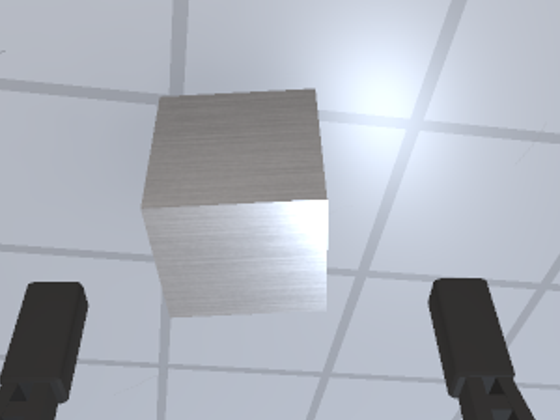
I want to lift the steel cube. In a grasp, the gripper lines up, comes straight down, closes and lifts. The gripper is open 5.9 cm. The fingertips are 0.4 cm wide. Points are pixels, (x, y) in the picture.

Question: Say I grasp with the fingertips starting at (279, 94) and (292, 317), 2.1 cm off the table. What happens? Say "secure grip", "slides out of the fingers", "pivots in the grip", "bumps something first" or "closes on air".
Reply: secure grip
